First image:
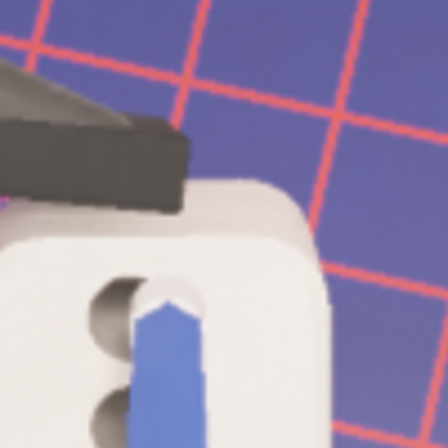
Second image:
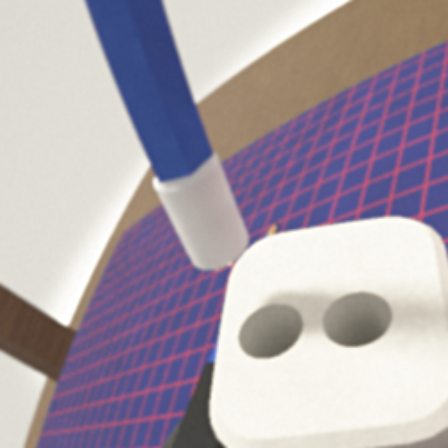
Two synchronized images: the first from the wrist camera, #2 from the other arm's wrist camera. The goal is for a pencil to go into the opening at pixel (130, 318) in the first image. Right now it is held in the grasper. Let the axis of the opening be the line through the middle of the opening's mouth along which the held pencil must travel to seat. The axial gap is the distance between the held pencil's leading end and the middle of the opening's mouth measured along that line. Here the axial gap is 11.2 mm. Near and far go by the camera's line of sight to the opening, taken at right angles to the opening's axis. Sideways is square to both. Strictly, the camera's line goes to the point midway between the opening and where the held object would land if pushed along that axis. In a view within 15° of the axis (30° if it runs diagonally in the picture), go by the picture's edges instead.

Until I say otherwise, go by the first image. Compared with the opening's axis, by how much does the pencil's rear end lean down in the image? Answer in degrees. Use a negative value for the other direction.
0.0

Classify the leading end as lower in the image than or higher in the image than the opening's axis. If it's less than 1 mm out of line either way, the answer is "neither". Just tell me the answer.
Higher

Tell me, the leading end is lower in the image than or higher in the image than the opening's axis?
Higher

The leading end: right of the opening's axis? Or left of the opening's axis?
Right

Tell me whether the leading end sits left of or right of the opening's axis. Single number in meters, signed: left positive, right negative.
-0.0040
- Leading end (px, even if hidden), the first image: (168, 309)
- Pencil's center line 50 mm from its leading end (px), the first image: (168, 430)
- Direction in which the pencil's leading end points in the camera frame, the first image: [0.00, -0.33, 0.94]
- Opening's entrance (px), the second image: (270, 330)
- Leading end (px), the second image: (222, 253)
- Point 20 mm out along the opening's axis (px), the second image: (217, 215)
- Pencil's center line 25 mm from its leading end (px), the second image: (146, 70)
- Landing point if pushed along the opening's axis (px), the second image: (250, 310)
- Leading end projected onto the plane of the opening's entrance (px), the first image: (168, 287)
